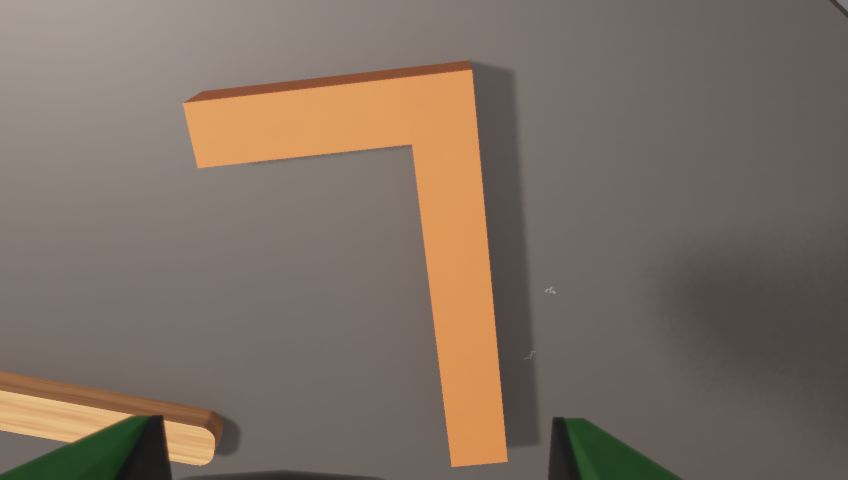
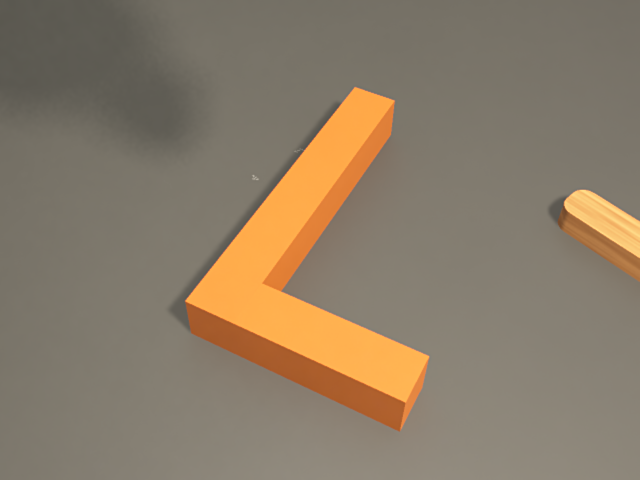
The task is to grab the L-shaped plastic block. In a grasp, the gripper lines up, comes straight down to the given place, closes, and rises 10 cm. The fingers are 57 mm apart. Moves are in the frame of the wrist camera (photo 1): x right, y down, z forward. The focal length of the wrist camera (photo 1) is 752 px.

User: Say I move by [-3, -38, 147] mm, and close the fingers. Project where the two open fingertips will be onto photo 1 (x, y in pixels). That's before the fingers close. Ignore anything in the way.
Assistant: [305, 225] and [470, 226]

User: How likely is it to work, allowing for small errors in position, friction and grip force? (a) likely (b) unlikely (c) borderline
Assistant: b
